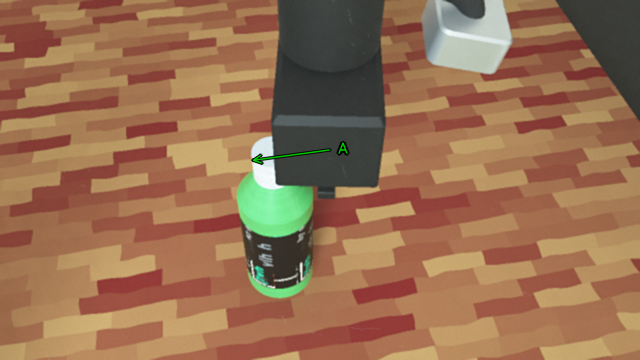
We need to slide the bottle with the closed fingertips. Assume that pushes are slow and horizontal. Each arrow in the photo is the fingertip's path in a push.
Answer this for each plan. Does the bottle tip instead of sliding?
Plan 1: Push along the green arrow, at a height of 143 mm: Yes.
